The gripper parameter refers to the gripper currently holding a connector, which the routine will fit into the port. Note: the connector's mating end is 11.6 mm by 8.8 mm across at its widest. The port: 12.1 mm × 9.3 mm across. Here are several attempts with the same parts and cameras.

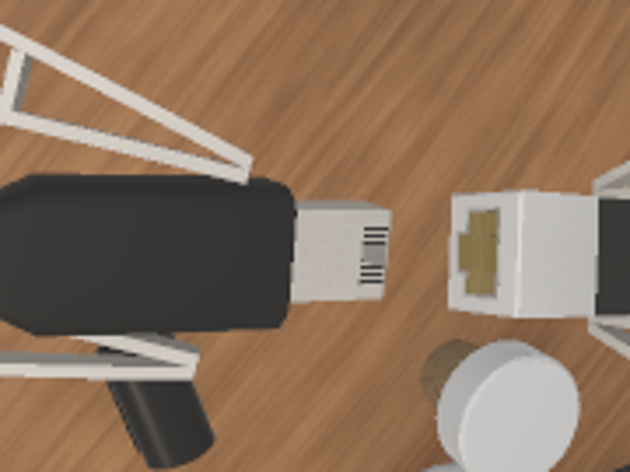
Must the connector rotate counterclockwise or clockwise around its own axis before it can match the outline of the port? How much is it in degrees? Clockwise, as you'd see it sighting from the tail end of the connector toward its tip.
counterclockwise, 11°
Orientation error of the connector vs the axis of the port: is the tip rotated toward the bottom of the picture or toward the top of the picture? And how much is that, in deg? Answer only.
up, 3°
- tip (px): [376, 249]
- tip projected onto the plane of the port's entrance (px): [488, 253]

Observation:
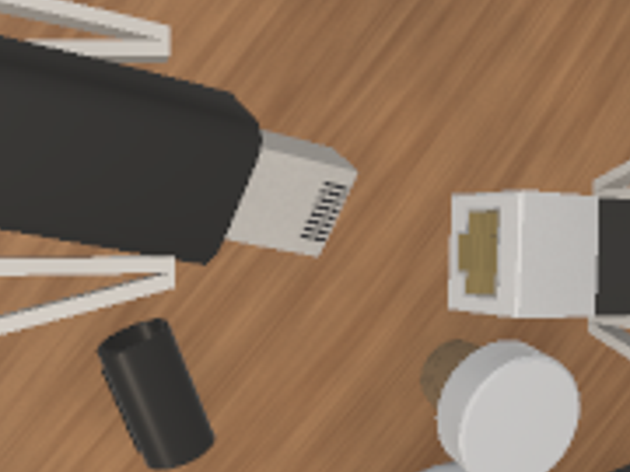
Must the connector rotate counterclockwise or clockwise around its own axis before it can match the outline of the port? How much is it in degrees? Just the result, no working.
counterclockwise, 30°
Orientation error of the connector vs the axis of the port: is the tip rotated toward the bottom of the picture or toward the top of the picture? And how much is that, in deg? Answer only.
down, 8°
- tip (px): [328, 202]
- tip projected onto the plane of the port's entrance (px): [515, 214]

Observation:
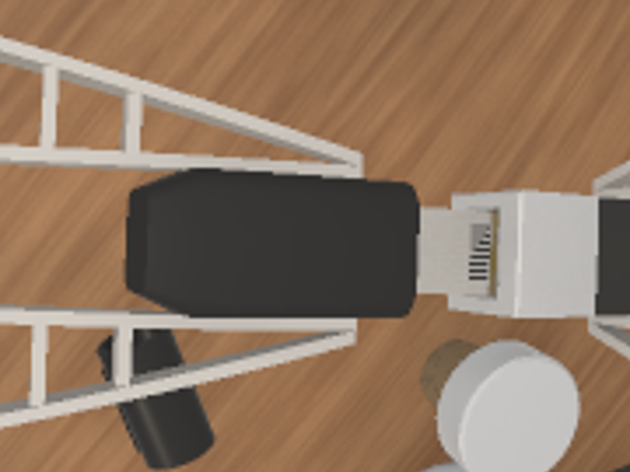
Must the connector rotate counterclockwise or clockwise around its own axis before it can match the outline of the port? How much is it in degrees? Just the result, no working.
0°
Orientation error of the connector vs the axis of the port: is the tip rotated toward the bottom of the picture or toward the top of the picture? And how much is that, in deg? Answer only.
0°
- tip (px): [477, 252]
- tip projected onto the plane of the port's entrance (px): [482, 252]

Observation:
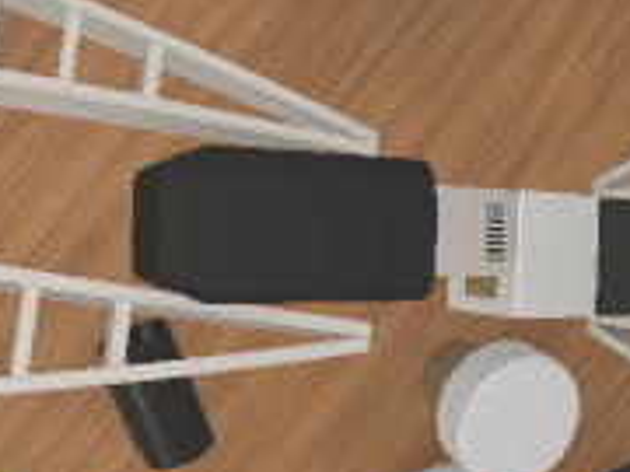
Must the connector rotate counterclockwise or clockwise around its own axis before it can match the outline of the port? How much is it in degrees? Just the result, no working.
clockwise, 1°
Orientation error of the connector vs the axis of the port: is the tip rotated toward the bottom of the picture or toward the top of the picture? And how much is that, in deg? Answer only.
up, 1°
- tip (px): [491, 233]
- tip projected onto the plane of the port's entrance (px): [500, 233]

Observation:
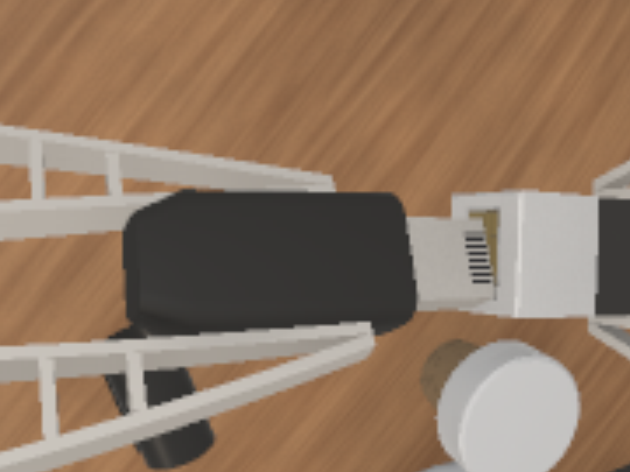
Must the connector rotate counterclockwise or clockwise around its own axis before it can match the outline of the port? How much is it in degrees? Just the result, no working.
clockwise, 18°
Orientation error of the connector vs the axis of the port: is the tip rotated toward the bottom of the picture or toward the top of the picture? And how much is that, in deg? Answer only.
up, 2°
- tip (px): [478, 263]
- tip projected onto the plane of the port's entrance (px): [481, 263]

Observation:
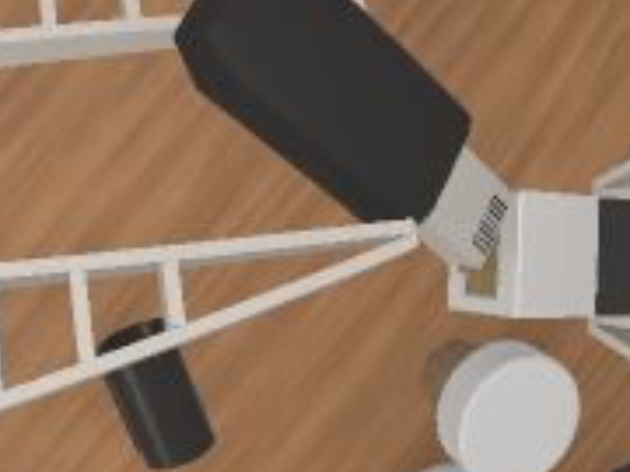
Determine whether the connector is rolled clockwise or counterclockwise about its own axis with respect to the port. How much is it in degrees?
clockwise, 2°
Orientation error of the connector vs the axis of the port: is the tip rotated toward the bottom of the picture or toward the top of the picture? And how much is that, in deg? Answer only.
down, 29°
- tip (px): [481, 230]
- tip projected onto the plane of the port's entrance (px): [499, 231]

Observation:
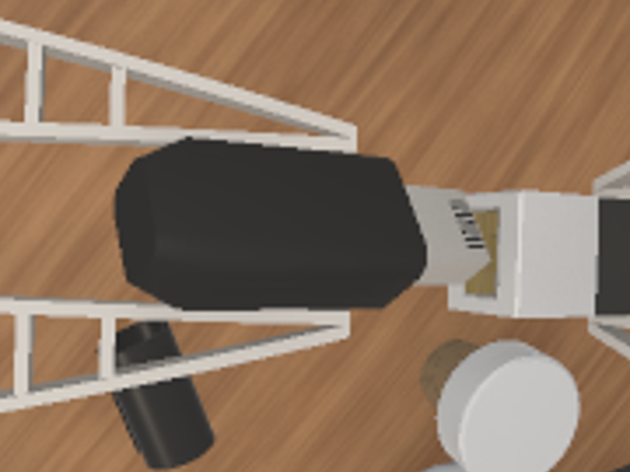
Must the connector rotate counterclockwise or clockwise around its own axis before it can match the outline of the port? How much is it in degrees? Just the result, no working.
clockwise, 32°
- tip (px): [464, 237]
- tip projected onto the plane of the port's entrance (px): [482, 238]

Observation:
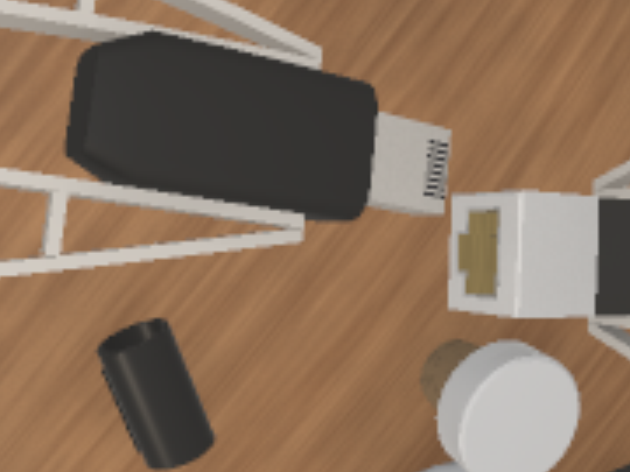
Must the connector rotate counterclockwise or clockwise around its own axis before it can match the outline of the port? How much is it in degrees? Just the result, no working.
0°
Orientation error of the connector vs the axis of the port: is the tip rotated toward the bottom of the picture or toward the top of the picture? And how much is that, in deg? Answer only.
down, 6°
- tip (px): [433, 173]
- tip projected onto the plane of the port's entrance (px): [485, 178]
